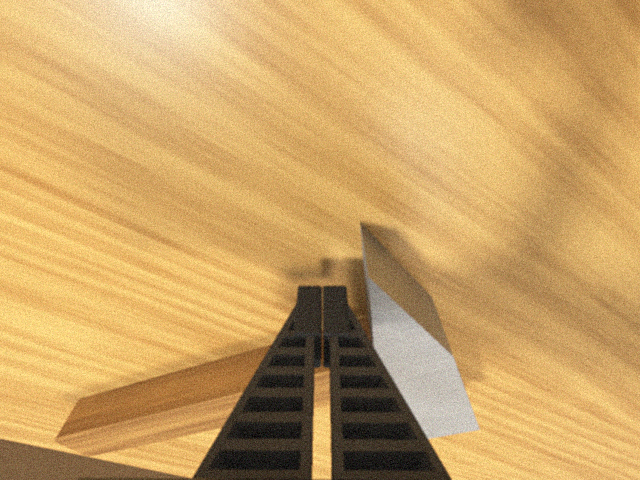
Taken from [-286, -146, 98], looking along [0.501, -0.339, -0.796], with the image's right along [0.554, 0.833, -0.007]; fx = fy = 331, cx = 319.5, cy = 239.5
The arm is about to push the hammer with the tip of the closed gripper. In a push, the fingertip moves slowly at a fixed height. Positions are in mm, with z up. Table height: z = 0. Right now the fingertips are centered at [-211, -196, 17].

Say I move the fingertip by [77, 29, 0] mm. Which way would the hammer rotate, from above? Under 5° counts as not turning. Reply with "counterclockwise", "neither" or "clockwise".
clockwise

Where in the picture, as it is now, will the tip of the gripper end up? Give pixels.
[472, 376]

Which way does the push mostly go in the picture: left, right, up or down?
right

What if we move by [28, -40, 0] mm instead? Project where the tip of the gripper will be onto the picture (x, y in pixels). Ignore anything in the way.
[281, 372]

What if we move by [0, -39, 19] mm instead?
[229, 385]

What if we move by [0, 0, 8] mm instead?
[322, 321]
